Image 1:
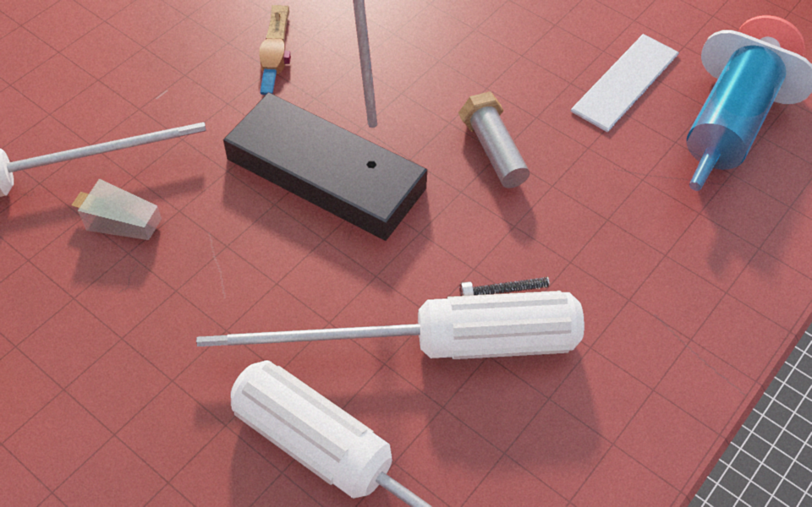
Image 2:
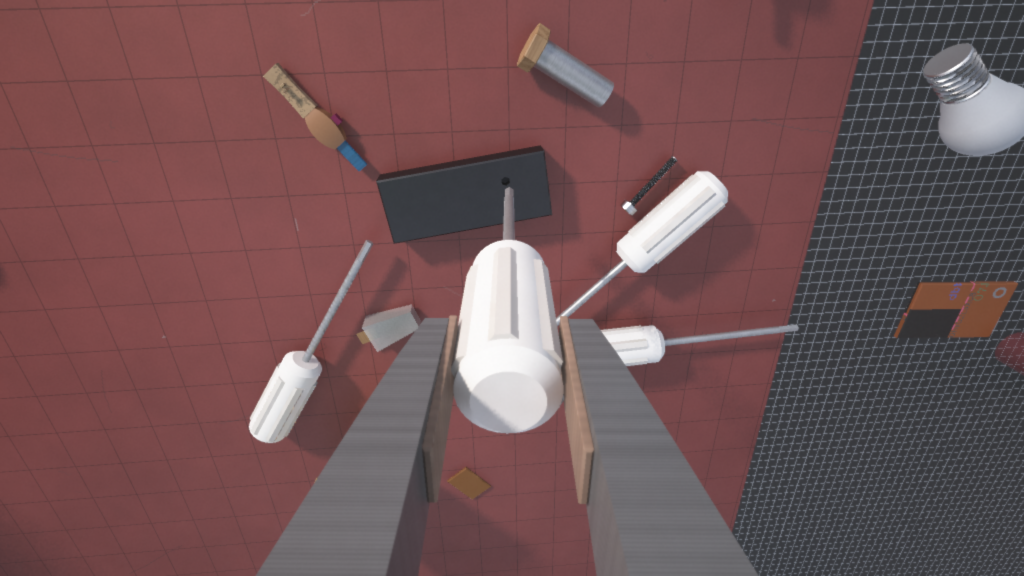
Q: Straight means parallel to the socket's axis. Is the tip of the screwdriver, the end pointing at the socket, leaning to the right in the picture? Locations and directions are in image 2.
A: Yes
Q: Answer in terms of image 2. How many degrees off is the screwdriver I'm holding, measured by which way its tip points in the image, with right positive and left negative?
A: 5.0°
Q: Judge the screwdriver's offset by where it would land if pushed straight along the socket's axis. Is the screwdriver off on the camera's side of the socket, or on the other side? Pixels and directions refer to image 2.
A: the camera's side
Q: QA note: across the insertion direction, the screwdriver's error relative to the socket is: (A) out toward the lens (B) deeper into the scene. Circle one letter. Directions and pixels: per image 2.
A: A
